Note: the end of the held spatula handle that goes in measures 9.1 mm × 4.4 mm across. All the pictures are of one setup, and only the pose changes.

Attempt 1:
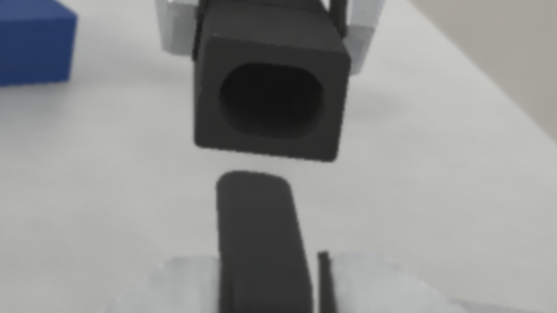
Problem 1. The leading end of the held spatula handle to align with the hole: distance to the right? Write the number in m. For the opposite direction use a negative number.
0.0043

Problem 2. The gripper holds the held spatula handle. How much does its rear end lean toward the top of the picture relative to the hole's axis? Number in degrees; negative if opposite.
0.0

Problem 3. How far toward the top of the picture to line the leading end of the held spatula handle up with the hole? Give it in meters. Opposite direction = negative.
0.0010

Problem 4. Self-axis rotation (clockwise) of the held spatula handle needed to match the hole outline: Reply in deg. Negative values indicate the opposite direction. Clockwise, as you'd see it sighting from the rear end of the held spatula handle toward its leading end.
0.0
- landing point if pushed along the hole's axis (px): (242, 108)
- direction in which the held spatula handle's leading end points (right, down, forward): [-0.07, -0.27, 0.96]

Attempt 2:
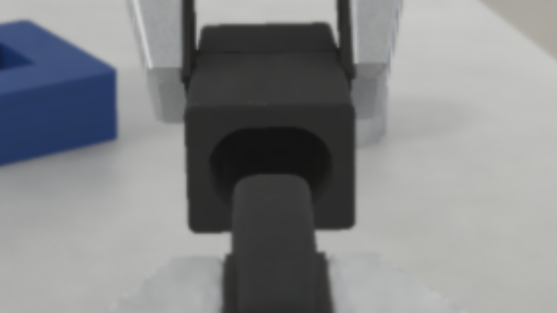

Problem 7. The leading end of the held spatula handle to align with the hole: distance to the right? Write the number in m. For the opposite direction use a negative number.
0.0000

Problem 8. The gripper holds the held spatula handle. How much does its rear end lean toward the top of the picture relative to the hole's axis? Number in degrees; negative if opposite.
0.0

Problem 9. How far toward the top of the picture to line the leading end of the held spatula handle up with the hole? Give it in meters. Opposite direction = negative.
0.0000

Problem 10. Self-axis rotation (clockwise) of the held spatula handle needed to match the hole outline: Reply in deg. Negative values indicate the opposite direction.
0.0
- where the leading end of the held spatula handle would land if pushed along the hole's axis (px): (270, 169)
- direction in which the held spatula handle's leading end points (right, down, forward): [-0.03, -0.26, 0.96]

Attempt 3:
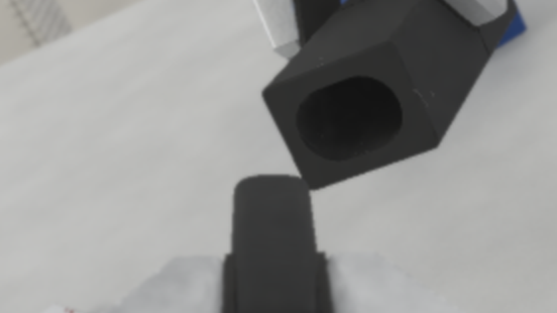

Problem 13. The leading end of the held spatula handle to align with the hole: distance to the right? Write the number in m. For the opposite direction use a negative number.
0.0014

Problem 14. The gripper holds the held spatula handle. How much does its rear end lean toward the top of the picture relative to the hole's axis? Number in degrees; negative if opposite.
8.9

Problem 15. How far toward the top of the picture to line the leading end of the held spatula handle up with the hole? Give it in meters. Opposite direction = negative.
-0.0029

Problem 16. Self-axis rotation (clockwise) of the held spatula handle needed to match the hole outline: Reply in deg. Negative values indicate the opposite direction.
-24.4
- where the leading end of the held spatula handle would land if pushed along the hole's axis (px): (339, 98)
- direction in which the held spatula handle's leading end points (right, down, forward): [-0.03, -0.26, 0.96]
